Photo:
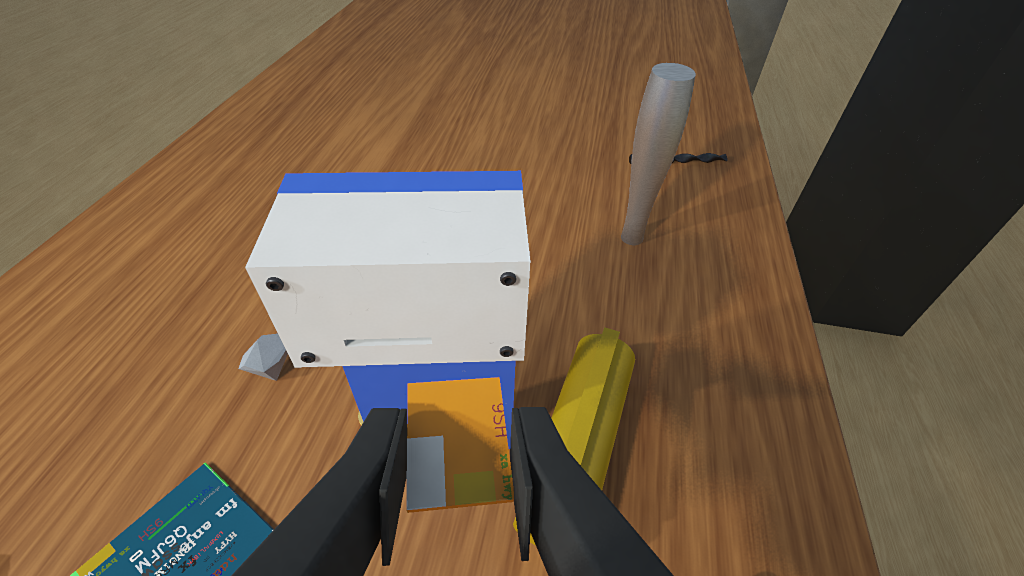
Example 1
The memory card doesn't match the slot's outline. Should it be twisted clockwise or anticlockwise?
anticlockwise
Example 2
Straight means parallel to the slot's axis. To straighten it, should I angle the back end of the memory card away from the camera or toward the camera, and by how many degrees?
Toward the camera, 2 degrees
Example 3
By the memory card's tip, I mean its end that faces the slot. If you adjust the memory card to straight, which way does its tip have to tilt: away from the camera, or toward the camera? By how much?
Away from the camera, 2 degrees
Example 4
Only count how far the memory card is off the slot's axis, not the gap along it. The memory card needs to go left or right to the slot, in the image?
Left
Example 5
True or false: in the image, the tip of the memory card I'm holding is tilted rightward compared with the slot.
False
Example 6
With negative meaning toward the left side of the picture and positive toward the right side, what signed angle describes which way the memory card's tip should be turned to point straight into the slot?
+5°
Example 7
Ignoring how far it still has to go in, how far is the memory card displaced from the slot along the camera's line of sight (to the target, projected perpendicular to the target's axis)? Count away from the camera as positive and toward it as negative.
-6.8 mm
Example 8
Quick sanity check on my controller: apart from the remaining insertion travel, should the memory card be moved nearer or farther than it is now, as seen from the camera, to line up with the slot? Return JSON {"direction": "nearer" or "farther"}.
{"direction": "farther"}
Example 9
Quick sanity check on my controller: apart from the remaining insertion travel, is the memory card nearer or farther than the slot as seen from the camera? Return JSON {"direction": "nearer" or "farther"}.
{"direction": "nearer"}
